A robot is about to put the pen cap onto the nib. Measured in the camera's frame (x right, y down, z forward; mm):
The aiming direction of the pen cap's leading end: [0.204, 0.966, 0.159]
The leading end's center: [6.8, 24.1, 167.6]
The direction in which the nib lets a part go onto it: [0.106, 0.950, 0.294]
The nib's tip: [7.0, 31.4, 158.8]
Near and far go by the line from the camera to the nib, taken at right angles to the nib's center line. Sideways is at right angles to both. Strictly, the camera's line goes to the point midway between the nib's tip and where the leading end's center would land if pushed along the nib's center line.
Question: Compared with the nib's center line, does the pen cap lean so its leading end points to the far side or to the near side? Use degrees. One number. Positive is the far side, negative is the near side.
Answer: -8
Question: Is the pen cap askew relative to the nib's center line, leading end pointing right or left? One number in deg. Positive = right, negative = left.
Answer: 6
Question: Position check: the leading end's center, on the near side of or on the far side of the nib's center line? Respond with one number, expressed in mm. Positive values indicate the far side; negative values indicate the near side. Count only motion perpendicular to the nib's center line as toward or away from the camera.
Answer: 11
